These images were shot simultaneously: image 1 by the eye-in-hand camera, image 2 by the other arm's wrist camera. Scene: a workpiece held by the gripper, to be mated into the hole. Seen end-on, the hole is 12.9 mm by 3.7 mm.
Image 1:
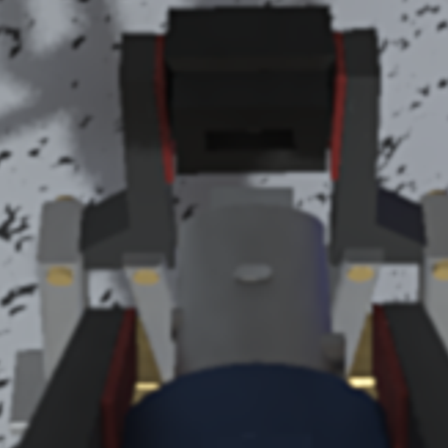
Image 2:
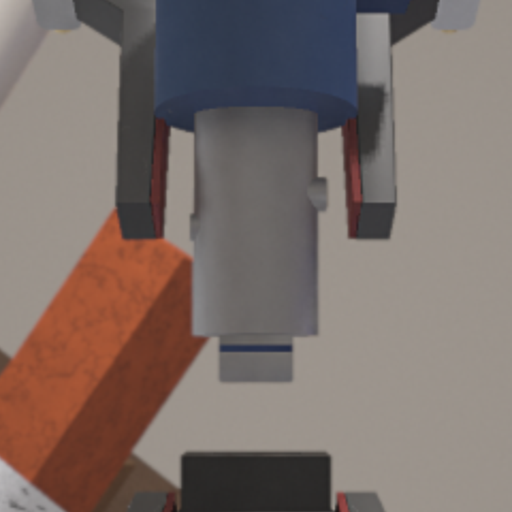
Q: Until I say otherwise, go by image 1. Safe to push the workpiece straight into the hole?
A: Yes. It's lined up and straight, so slide it straight in.

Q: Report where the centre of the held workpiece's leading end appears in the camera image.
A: [252, 192]

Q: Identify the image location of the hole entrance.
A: [251, 141]

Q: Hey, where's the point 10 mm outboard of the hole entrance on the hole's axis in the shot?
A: [252, 188]

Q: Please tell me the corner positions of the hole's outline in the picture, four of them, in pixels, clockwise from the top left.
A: [205, 131], [296, 130], [296, 150], [206, 151]

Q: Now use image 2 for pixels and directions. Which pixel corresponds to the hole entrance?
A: [255, 453]

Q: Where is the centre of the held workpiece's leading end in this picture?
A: [255, 382]

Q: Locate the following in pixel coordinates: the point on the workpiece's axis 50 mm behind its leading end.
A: [255, 57]

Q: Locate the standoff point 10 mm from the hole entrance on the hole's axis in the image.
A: [255, 387]

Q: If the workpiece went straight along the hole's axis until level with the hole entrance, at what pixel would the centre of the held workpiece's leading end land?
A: [255, 453]

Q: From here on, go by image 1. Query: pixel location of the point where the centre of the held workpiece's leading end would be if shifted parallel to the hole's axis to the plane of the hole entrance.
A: [251, 141]
